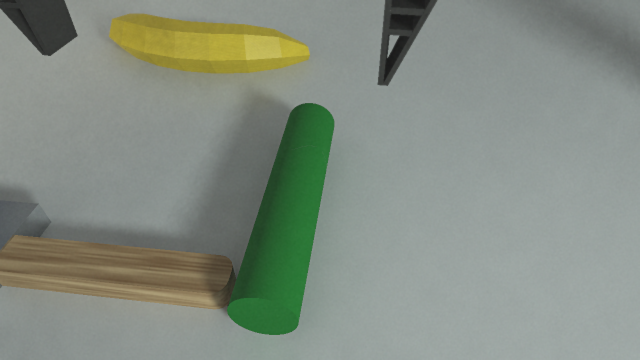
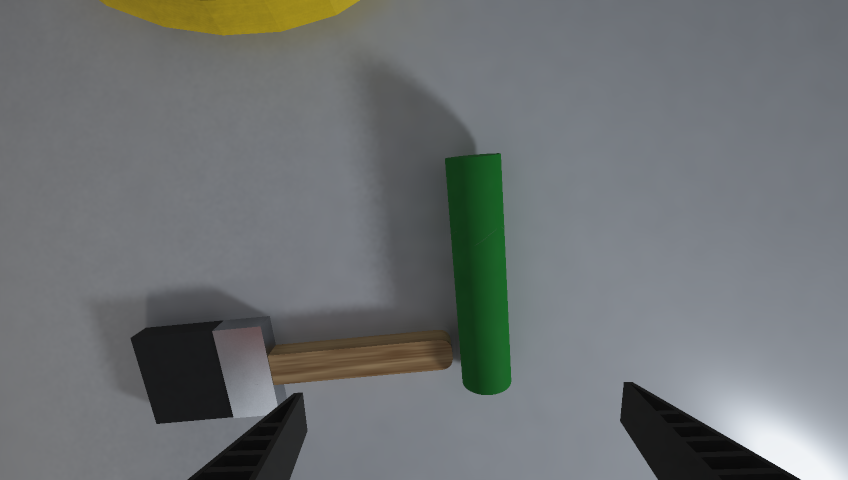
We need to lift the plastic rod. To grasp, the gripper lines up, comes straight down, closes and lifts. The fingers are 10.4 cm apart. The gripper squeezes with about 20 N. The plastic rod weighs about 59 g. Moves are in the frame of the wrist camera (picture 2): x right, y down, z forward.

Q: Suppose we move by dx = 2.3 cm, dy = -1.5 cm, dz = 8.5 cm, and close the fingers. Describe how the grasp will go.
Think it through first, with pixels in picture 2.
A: Open fingertips: (394, 315) and (586, 309)
Their height above the table: 0.6 cm
Way in: clear.
The fingers overlap it by 2.0 cm from their tips.
Width at the pads: 2.8 cm
Once gripped, the pads press on it about 5° from head-on.
Weight: about 59 g
Center of mass: (480, 275), 2.4 cm horizontally from the middle of where it's gripped
The pads can hold that.
Answer: It's held firmly, and lifts cleanly.

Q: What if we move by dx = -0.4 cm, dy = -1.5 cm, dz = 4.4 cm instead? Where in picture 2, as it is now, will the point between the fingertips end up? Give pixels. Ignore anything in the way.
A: (443, 331)

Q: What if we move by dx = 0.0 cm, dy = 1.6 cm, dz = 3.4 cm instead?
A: (455, 410)

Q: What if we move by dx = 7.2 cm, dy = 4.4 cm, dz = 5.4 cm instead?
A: (605, 451)
